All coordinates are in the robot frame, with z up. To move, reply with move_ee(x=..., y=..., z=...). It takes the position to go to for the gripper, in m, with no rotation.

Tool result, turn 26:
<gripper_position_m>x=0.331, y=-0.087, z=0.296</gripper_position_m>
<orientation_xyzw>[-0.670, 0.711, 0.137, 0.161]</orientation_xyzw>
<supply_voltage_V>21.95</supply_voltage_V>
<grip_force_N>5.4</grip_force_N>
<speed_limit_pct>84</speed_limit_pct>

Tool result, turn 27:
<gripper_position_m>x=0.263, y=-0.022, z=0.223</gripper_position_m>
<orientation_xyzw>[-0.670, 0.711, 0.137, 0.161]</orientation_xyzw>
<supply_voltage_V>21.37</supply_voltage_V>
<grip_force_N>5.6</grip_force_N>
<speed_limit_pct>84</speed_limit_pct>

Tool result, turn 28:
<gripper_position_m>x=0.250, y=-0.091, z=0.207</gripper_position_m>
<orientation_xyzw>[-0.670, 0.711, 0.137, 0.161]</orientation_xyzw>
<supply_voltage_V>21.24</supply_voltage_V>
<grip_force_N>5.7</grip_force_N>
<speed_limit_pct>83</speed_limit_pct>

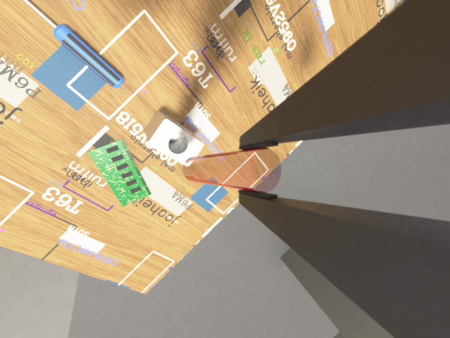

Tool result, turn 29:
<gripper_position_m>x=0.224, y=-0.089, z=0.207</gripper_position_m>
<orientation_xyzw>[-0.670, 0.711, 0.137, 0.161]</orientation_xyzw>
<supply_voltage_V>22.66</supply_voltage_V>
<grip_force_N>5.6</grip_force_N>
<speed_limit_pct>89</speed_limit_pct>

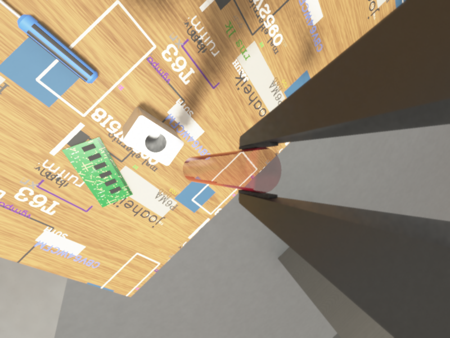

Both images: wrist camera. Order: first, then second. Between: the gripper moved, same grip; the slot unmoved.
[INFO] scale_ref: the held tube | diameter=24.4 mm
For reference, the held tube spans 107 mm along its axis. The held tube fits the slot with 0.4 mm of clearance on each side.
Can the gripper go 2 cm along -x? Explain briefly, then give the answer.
Now at x=0.224, y=-0.089, z=0.207
Move by x=-0.020, y=0.000, z=0.000
x: 0.224 - 0.020 = 0.204
y: -0.089 + 0.000 = -0.089
z: 0.207 + 0.000 = 0.207
Answer: move_ee(x=0.204, y=-0.089, z=0.207)
